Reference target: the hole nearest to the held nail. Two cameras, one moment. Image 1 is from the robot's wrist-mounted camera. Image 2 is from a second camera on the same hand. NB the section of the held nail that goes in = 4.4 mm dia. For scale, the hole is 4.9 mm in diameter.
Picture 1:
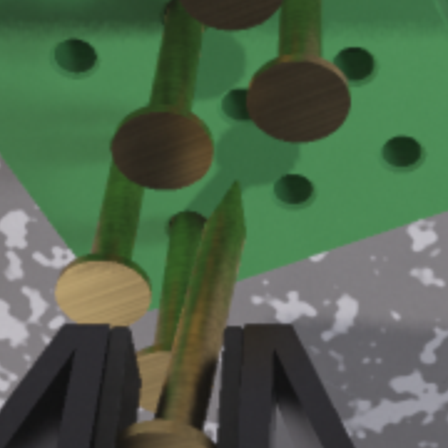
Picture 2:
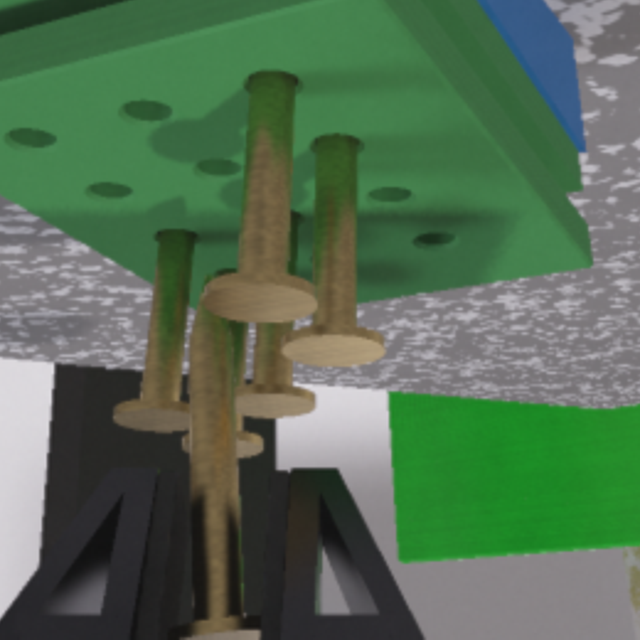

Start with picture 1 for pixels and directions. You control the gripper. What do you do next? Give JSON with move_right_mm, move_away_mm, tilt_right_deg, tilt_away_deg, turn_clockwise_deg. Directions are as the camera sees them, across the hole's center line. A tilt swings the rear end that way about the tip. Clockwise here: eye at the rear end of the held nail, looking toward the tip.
{"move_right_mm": -0.2, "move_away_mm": 0.0, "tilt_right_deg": 7, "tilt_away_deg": -1, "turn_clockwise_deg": 0}
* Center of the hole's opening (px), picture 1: (241, 107)
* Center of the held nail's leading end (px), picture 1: (236, 182)
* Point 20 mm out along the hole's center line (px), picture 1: (229, 244)
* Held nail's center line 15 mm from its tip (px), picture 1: (208, 299)
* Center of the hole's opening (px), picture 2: (219, 170)
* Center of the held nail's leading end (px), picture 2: (208, 275)
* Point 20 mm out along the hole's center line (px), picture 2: (203, 359)
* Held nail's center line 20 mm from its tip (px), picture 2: (214, 488)
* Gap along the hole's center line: 12 mm
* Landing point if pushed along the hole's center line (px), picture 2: (217, 170)
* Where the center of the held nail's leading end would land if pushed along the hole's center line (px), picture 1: (243, 108)
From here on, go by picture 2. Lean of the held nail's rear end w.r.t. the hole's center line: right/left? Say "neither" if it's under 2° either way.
Right
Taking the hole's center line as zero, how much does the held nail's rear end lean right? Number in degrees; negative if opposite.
+7
